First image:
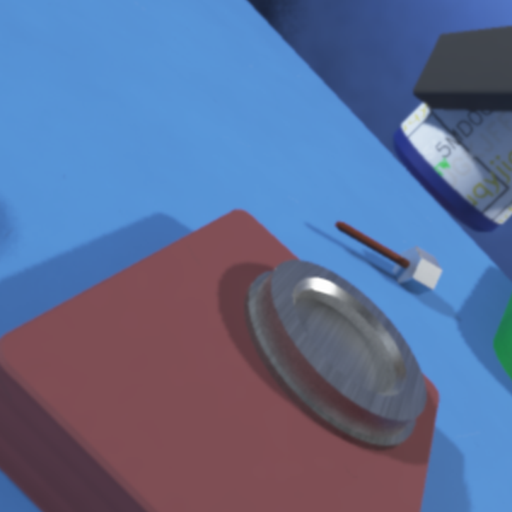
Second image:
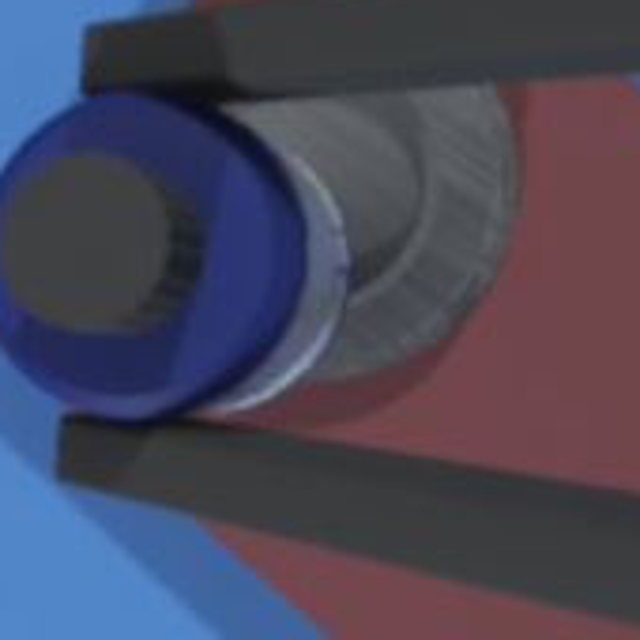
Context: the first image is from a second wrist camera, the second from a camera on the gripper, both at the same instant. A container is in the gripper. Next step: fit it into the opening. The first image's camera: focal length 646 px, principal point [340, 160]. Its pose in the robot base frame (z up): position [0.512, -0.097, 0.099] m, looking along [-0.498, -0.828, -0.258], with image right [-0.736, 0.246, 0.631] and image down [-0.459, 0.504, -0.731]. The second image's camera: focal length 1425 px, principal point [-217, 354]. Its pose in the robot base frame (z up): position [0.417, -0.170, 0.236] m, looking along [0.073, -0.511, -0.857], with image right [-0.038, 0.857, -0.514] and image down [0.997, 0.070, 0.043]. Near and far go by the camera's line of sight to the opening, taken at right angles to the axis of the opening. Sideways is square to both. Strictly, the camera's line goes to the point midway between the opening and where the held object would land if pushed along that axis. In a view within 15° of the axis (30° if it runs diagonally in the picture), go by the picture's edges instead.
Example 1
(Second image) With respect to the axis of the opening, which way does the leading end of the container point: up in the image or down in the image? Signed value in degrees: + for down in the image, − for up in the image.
3
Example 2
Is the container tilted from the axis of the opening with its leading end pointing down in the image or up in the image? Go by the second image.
down
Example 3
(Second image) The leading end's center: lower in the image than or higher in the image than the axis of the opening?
lower
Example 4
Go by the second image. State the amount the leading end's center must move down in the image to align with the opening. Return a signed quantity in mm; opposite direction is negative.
-12.5
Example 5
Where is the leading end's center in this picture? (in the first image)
[436, 187]
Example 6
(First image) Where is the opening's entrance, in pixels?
[351, 333]
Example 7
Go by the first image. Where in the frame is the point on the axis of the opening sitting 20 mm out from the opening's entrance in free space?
[401, 280]
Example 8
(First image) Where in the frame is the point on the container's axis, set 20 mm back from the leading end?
[499, 125]
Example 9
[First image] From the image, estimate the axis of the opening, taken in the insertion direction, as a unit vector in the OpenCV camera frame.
[-0.63, 0.73, 0.26]
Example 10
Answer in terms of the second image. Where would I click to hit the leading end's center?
[208, 273]
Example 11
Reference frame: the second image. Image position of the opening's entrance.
[293, 187]
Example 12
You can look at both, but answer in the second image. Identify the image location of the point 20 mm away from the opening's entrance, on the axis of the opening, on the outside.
[261, 178]
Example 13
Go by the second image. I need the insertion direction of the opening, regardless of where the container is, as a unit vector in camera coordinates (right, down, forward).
[0.51, -0.04, 0.86]
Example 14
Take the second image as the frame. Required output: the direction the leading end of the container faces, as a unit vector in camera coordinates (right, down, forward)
[0.51, 0.02, 0.86]
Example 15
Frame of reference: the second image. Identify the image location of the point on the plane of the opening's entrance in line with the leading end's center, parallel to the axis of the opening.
[290, 275]
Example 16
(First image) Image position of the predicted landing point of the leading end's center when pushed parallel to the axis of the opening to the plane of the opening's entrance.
[315, 318]
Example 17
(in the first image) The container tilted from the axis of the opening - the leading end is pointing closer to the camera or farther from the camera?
closer
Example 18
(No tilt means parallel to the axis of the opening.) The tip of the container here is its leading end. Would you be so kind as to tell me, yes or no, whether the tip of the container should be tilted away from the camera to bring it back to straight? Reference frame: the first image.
Yes
